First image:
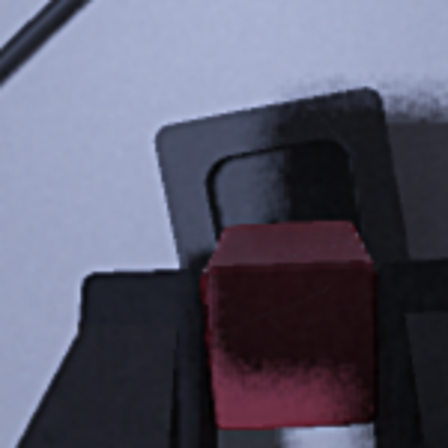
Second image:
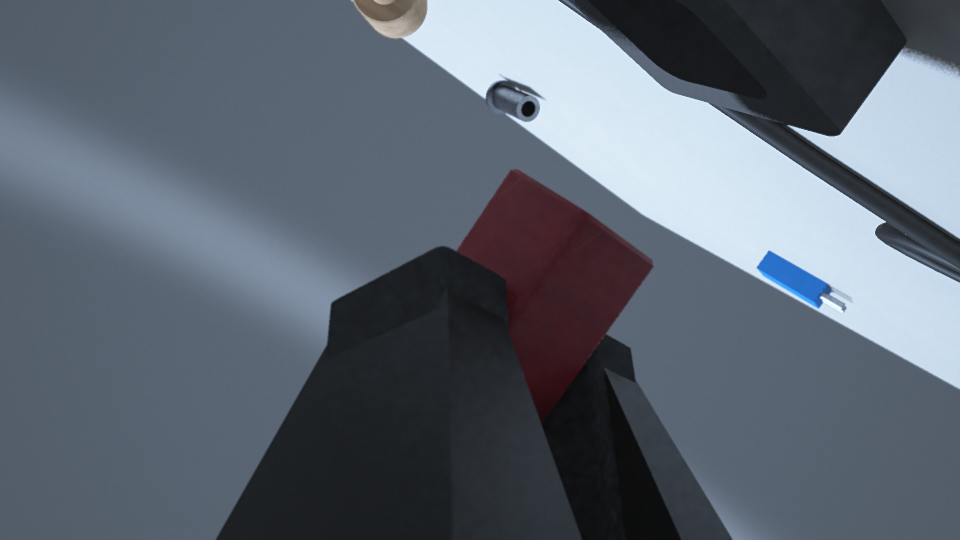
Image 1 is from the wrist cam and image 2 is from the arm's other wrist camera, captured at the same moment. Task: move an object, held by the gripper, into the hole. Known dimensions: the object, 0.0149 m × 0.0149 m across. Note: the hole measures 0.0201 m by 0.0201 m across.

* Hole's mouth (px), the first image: x=286, y=219
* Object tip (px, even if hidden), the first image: x=290, y=287
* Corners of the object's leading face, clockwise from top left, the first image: x=226, y=229, x=350, y=224, x=353, y=344, x=232, y=349
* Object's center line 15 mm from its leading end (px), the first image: x=291, y=322
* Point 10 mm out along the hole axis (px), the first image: x=285, y=230
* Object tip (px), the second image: x=584, y=214
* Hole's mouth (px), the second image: x=671, y=42
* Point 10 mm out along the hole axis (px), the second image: x=622, y=115
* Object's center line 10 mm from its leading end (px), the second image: x=535, y=285
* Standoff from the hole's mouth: 22.2 mm
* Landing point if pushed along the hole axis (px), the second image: x=697, y=46
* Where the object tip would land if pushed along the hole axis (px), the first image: x=293, y=253
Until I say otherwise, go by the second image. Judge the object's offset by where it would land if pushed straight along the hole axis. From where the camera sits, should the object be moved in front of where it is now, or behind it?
behind
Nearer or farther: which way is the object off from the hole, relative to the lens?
Nearer
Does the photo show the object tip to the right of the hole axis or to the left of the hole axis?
Right
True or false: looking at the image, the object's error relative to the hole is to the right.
True
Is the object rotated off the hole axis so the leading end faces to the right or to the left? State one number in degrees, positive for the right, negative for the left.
1
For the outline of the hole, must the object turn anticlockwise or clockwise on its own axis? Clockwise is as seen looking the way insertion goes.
Anticlockwise
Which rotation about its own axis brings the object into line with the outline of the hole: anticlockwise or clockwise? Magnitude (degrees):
Anticlockwise, 8°
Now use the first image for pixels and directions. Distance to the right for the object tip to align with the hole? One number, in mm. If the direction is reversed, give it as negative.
-0.9
